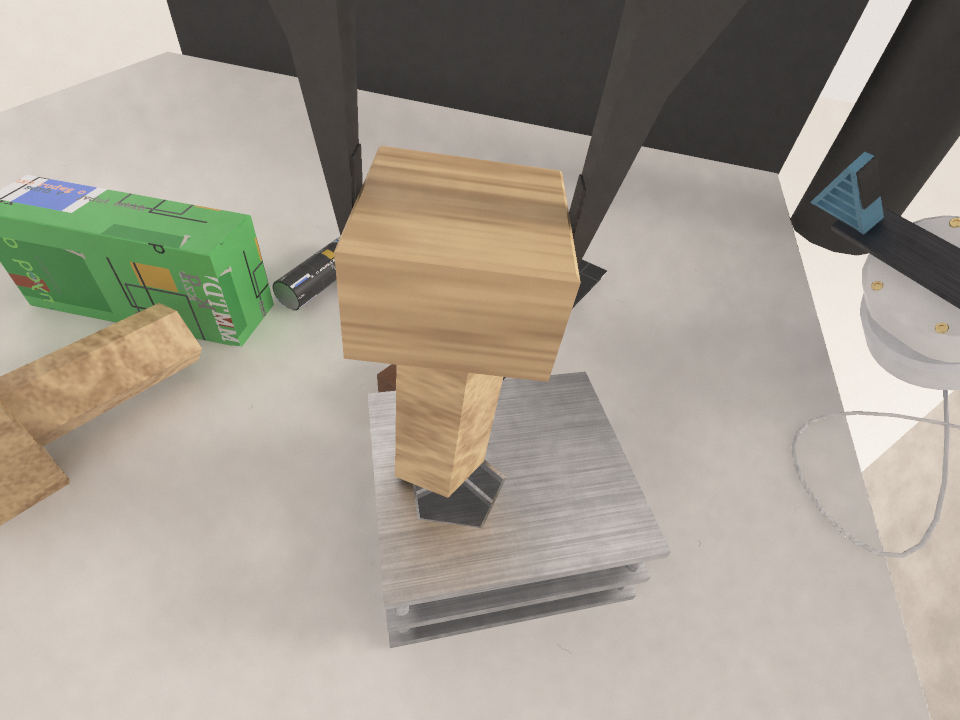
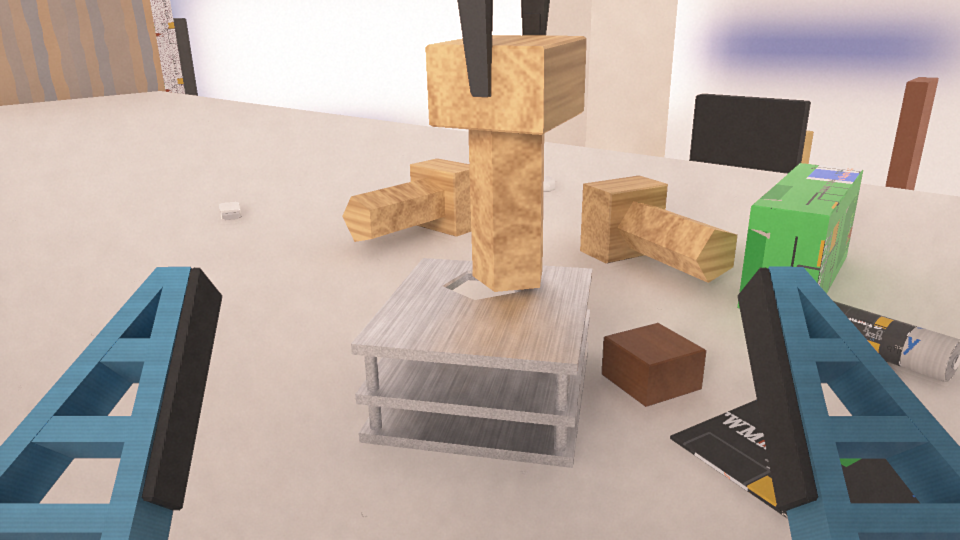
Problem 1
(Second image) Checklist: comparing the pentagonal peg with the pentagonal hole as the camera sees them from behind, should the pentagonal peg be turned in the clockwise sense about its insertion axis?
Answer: No
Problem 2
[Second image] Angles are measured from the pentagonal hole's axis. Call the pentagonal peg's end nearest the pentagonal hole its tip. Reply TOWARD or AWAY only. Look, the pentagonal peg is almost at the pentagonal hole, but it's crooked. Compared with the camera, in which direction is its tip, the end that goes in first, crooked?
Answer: AWAY
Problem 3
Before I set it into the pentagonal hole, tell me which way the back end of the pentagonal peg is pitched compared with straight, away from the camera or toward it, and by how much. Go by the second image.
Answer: Toward the camera by 2°
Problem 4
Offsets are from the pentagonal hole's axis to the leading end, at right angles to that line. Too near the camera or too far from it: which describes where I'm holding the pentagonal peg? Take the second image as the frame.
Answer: Too far from it.
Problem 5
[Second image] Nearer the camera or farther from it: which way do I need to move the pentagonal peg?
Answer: Nearer the camera.
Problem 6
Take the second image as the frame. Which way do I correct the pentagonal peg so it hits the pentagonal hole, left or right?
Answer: left
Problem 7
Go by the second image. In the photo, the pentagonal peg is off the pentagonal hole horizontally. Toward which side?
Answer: The right side
